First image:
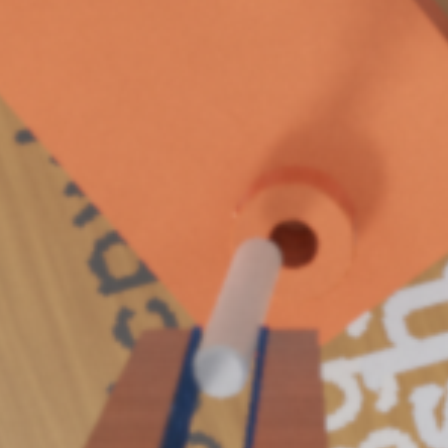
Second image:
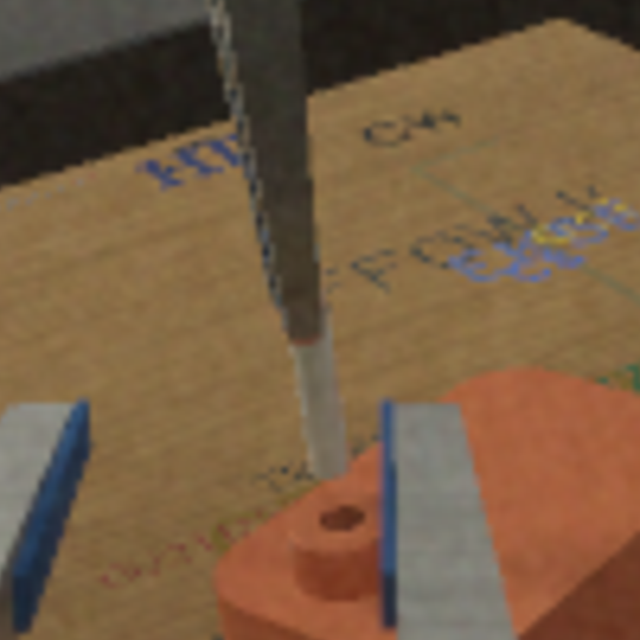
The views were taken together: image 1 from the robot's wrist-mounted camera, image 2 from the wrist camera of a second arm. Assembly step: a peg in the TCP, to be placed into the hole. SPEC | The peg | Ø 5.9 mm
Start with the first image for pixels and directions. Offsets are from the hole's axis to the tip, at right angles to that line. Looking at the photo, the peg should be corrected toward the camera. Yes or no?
Yes
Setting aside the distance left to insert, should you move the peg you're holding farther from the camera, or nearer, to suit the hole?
Nearer
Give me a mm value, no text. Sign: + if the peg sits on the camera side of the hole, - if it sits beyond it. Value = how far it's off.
-0.9
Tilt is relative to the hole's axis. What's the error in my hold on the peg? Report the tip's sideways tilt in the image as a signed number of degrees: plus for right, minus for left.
3°
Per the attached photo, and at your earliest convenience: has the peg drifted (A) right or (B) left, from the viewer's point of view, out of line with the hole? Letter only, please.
B
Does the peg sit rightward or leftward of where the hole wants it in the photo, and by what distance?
Leftward, 4.0 mm
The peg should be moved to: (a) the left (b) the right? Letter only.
b
